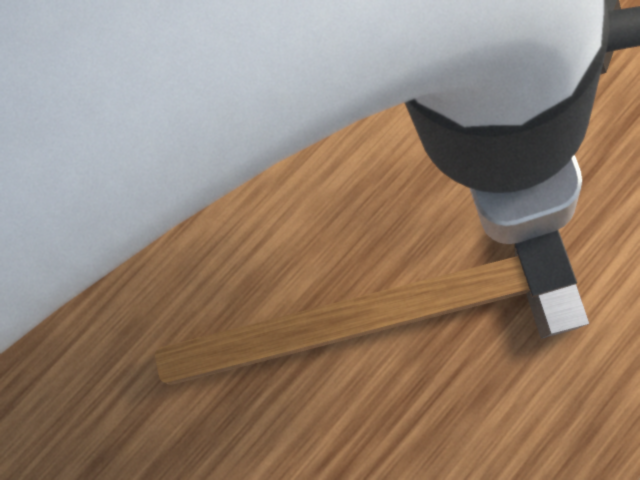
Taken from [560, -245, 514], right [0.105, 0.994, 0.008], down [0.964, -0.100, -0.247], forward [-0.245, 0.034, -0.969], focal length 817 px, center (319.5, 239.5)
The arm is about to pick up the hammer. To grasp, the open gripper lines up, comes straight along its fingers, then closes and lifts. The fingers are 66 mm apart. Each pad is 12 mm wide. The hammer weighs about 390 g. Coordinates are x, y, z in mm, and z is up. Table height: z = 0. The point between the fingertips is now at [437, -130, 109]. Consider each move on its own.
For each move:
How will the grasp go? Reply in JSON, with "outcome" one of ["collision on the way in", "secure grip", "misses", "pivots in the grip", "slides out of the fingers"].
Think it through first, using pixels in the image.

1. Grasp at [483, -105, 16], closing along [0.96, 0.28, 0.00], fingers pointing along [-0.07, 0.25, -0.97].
Open fingertips: [502, 248] and [548, 346]
Their height above the table: 16 mm
Way in: clear.
The fingers overlap it by 7 mm from their tips.
Width at the pads: 52 mm
Once gripped, the pads press on it about 10° from head-on.
Weight: about 390 g
Center of mass: [517, 280]
The pads can hold that.
Answer: {"outcome": "secure grip"}

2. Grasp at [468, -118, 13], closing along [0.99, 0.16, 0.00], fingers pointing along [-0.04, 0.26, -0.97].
Open fingertips: [482, 227] and [515, 327]
Their height above the table: 13 mm
Way in: clear.
The fingers overlap it by 6 mm from their tips.
Width at the pads: 21 mm
Once gripped, the pads press on it head-on.
Weight: about 390 g
Center of mass: [517, 280]
The pads can hold that.
Answer: {"outcome": "secure grip"}
